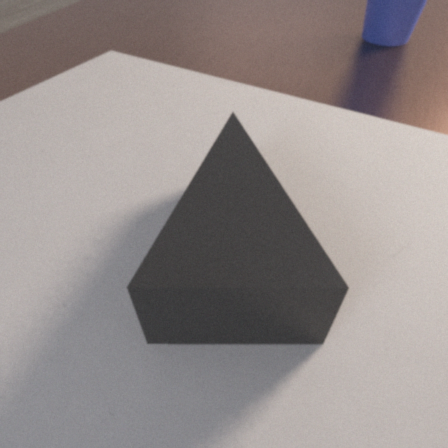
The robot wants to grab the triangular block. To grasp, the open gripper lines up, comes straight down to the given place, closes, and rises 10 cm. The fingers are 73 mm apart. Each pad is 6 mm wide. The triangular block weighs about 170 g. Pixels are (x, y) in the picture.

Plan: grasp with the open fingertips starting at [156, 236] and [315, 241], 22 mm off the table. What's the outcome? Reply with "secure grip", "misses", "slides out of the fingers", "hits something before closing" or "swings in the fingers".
secure grip
